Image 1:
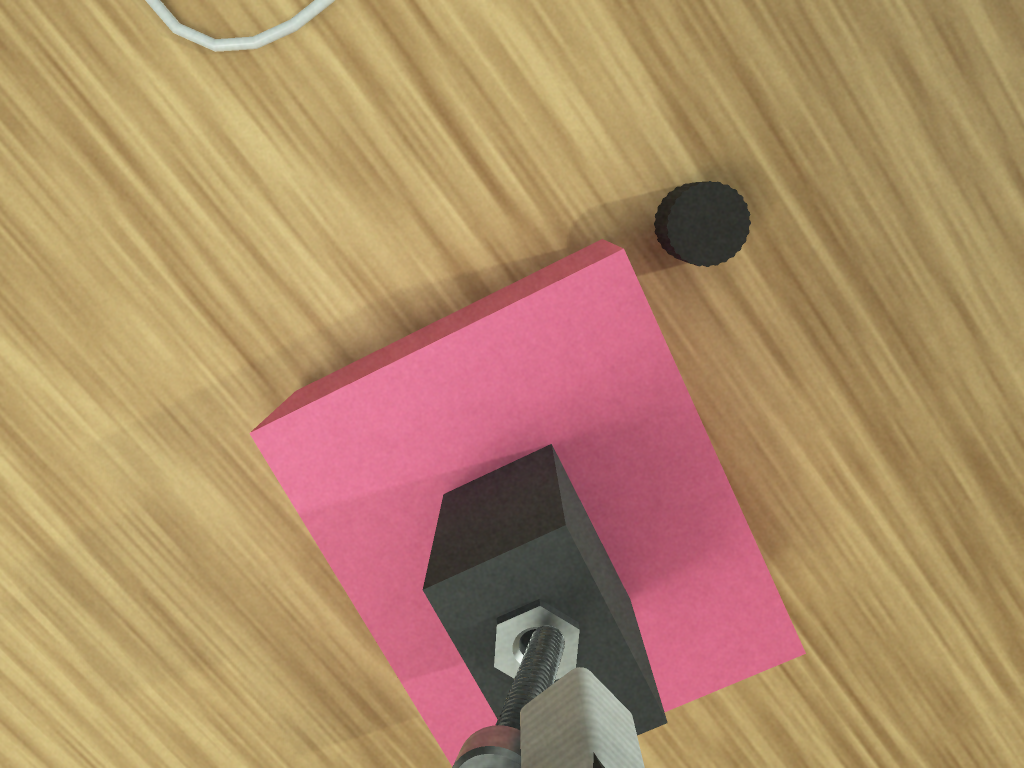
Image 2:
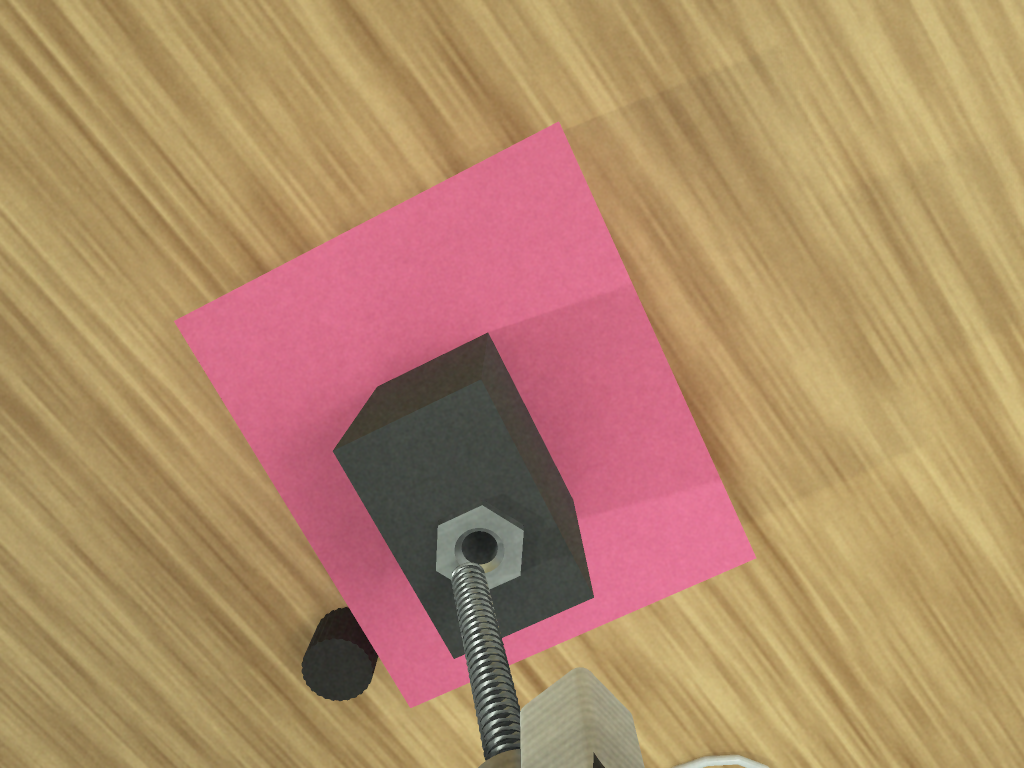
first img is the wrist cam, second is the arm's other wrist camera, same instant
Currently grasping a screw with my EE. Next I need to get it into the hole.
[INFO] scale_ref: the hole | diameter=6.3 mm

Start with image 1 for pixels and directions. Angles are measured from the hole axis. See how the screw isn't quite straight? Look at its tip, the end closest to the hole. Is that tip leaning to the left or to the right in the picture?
Right
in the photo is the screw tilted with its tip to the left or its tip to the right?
right
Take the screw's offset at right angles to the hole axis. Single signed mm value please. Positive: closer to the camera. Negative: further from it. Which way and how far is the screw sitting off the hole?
3.0
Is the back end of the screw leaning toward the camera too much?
Yes
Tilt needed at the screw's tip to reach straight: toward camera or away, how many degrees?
Toward, 11°
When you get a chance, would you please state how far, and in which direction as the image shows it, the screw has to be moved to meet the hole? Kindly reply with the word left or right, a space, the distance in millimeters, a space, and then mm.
left 2.1 mm
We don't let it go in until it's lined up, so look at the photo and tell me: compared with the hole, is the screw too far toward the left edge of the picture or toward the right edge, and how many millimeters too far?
Toward the right edge, 2.1 mm
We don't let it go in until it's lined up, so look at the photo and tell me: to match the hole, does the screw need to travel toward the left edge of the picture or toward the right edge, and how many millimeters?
Toward the left edge, 2.1 mm
